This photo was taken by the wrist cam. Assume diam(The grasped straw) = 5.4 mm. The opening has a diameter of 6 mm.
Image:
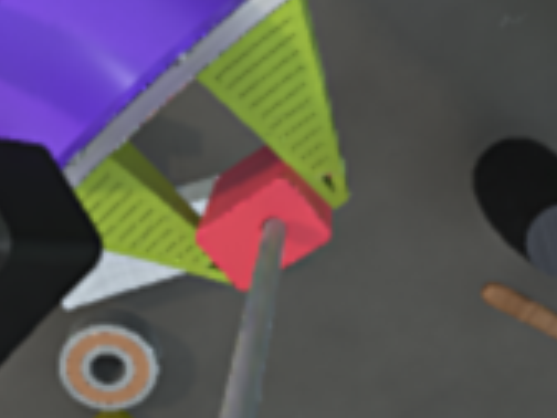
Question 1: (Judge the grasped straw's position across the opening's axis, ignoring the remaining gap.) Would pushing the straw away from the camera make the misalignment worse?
No
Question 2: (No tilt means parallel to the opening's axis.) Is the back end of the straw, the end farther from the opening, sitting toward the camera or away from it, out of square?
Toward the camera
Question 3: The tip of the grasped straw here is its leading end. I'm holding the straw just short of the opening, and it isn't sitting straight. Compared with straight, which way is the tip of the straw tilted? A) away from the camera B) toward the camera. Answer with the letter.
A
